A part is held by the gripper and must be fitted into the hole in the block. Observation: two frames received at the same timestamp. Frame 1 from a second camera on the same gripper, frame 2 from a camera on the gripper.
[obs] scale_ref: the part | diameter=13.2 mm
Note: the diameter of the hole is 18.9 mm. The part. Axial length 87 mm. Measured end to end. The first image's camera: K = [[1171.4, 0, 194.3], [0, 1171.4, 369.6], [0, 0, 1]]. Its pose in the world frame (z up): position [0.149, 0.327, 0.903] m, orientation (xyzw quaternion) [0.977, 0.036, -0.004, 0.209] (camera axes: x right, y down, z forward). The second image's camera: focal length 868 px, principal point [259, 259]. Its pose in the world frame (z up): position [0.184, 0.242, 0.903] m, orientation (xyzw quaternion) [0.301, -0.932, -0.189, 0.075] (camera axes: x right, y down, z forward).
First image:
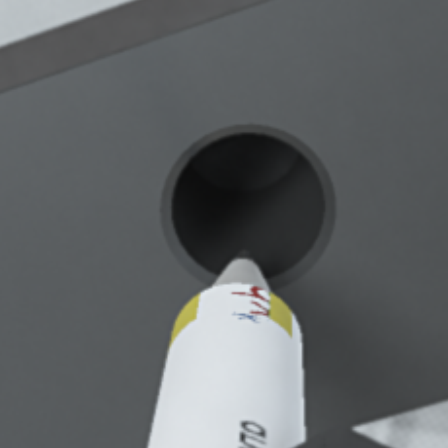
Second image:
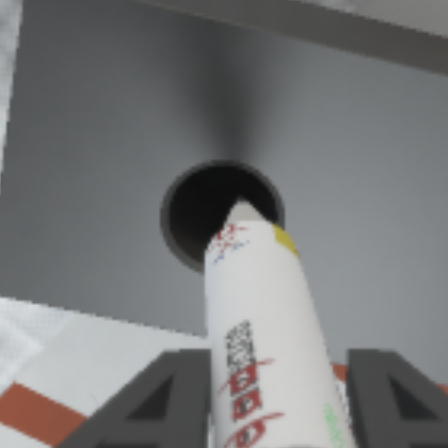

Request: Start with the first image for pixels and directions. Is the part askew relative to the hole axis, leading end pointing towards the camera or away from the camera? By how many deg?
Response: Towards, 1°
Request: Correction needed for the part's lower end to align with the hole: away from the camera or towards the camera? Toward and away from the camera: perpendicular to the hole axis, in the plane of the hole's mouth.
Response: Towards
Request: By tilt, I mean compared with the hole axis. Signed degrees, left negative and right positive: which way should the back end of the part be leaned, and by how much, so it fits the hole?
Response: +3°
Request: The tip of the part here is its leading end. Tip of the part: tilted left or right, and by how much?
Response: Right by 3°
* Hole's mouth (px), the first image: [248, 211]
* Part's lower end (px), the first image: [244, 255]
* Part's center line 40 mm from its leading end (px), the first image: [231, 404]
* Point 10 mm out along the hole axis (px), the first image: [249, 236]
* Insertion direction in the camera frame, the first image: [0.02, -0.41, 0.91]
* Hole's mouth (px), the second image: [222, 220]
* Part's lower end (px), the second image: [240, 200]
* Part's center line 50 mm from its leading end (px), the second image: [265, 347]
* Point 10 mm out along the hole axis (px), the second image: [222, 242]
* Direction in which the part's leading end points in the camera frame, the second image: [-0.08, -0.40, 0.91]
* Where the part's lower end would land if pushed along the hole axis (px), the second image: [240, 197]
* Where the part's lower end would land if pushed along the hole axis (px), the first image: [244, 251]
